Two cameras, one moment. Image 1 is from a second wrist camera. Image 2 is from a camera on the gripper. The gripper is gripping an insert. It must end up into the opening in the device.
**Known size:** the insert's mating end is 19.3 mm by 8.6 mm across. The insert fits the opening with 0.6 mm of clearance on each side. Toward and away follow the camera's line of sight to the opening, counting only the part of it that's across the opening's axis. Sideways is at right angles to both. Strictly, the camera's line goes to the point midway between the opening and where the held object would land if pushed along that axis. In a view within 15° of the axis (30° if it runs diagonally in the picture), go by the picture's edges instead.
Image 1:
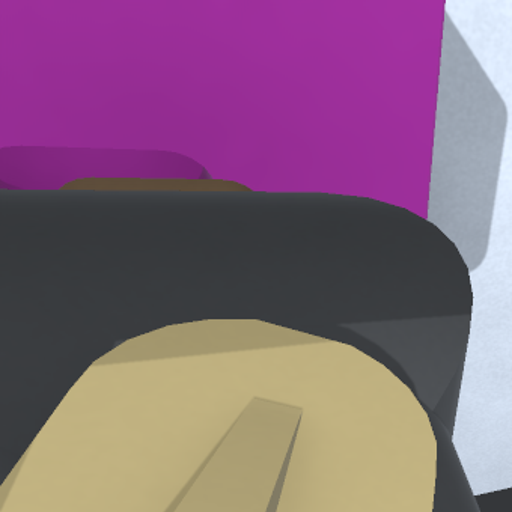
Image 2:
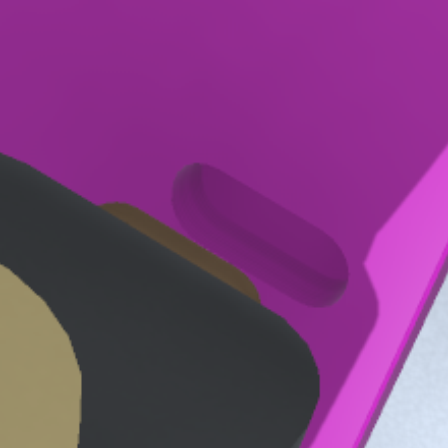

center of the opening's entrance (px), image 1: (106,189)
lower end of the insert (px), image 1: (167,212)
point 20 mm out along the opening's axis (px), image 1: (151,322)
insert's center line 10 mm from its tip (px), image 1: (192,278)
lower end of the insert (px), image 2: (179,269)
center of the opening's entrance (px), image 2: (259,237)
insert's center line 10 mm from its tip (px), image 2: (121,320)
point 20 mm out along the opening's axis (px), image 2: (150,340)
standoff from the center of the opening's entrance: 7 mm
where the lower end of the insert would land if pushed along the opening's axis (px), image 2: (217,236)
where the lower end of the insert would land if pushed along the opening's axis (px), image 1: (150,167)
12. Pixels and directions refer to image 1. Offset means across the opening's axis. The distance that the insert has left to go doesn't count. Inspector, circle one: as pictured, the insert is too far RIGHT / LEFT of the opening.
Right
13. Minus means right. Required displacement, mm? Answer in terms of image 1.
5 mm
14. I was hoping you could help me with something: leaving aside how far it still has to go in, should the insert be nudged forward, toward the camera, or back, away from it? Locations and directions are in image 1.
back
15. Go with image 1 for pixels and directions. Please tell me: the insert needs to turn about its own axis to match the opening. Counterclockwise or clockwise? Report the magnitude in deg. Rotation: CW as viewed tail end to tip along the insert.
0°
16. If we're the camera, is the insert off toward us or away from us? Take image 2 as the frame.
away from us
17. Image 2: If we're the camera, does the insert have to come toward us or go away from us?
toward us
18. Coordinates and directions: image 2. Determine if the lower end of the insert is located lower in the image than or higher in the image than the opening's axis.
higher
